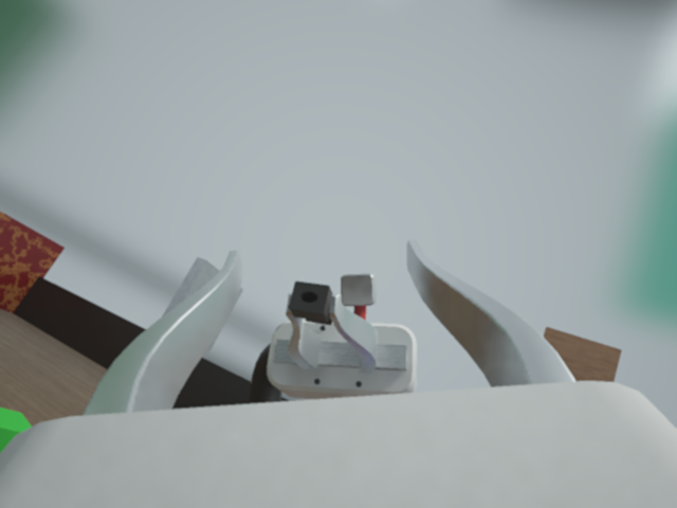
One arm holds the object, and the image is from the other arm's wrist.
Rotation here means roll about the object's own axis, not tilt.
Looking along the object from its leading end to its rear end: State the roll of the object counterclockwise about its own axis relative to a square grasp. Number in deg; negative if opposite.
-6
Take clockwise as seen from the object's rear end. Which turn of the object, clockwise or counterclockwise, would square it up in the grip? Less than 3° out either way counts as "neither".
clockwise
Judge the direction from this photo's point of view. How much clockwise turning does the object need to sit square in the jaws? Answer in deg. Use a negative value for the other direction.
-6
